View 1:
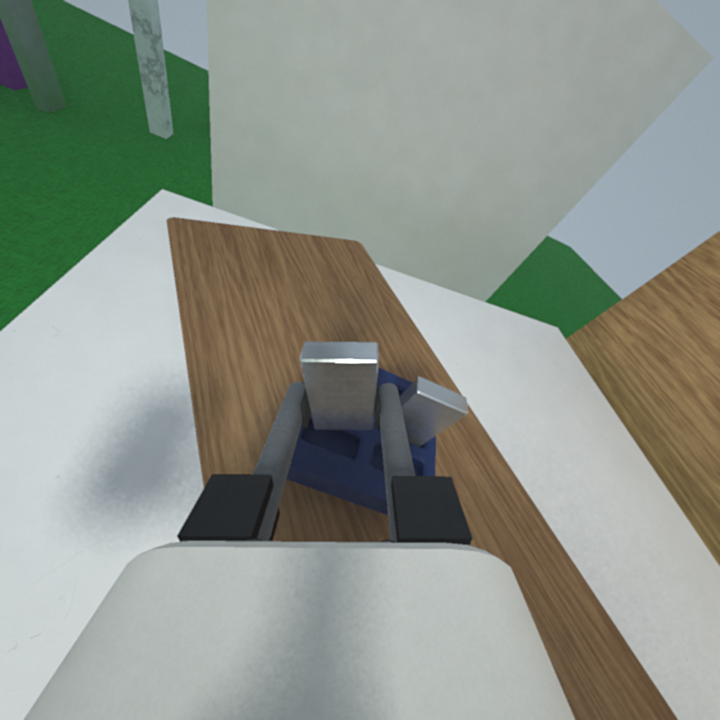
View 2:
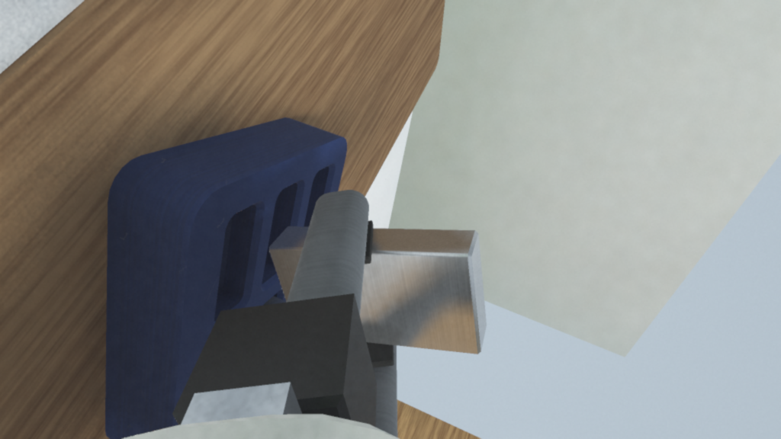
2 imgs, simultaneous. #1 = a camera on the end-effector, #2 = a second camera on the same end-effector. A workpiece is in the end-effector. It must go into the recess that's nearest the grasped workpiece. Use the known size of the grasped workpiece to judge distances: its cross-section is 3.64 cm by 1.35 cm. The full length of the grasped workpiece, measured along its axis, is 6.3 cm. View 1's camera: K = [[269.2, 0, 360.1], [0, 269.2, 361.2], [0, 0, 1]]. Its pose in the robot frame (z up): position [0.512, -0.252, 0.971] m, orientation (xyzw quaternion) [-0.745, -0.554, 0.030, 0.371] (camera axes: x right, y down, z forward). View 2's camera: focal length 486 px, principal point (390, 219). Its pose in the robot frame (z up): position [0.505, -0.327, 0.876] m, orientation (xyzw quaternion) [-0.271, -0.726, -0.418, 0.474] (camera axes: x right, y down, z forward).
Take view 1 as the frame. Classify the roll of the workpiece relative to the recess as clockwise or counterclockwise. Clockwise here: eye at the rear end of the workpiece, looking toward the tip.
Counterclockwise

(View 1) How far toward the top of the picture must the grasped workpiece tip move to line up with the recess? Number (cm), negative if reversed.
-0.45

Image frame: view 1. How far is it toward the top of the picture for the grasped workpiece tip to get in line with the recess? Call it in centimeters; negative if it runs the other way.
-0.45

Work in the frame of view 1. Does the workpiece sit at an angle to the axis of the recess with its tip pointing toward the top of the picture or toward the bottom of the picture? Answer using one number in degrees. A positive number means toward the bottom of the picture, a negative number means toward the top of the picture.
4

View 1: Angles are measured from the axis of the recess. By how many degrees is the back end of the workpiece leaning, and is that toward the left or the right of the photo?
21°, toward the left.
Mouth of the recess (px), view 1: (332, 437)
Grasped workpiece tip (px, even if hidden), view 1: (344, 420)
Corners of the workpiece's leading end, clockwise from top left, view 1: (318, 412), (370, 413), (371, 429), (316, 428)
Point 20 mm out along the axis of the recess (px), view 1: (342, 424)
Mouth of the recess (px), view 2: (239, 265)
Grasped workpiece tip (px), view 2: (291, 281)
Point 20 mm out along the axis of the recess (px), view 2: (291, 288)
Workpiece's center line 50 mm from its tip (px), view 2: (436, 291)
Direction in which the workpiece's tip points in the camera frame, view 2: [-0.94, -0.01, 0.34]
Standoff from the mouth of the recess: 1.73 cm
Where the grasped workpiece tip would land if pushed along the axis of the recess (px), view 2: (247, 262)
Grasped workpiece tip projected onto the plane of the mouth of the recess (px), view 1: (336, 431)

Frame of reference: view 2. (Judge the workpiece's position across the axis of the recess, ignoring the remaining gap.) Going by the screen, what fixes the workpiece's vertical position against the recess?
Bring it lower

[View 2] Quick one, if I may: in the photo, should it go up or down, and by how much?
Down, 2.0 mm
